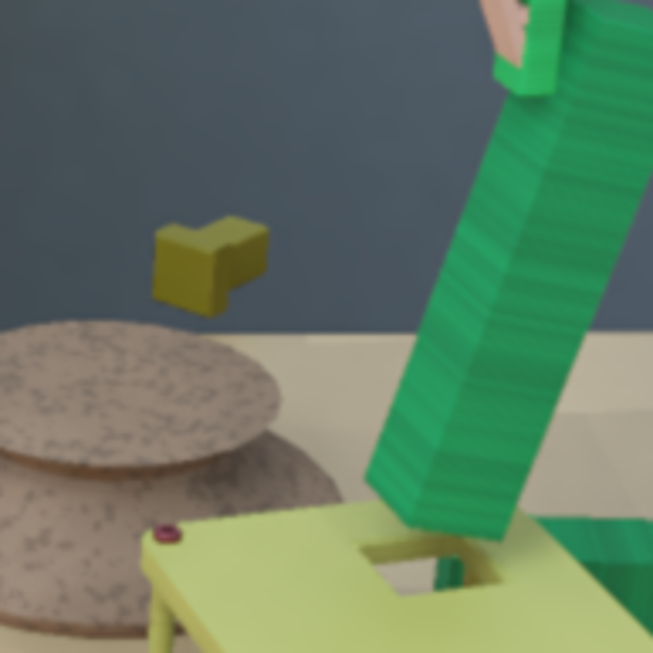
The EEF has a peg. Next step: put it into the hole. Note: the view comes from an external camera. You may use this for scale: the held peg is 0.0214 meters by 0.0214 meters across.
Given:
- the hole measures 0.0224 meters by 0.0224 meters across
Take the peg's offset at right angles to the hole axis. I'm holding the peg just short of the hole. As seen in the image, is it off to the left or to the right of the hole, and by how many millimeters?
To the left, 1.1 mm

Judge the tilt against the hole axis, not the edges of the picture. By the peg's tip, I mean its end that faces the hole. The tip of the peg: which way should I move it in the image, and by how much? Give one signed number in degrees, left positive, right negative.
-14°

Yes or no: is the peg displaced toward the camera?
No

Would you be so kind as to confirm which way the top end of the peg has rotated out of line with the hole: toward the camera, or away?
Away
